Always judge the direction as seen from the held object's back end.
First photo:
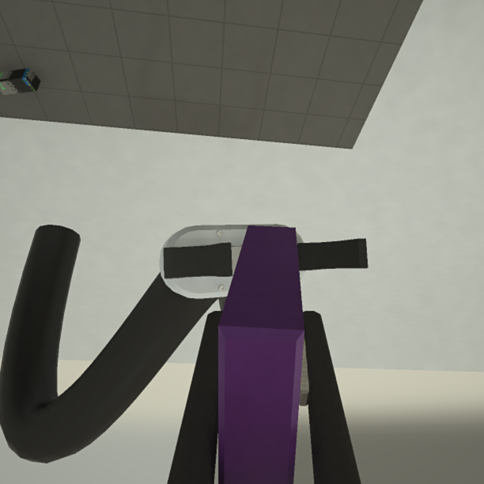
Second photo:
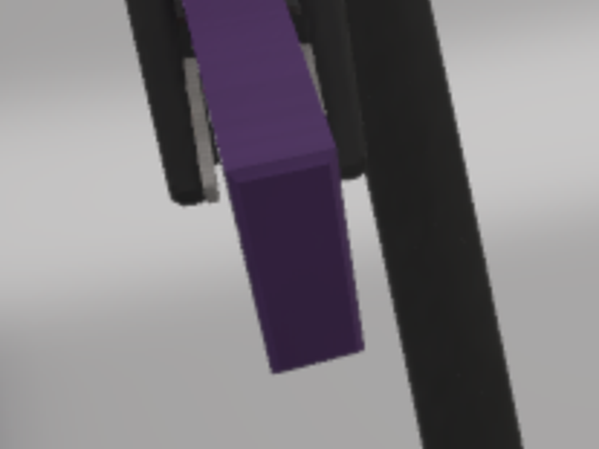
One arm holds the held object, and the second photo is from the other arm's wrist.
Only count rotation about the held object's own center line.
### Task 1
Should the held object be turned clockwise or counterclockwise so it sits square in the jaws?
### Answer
counterclockwise
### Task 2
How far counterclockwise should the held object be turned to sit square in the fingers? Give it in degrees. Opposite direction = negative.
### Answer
+2
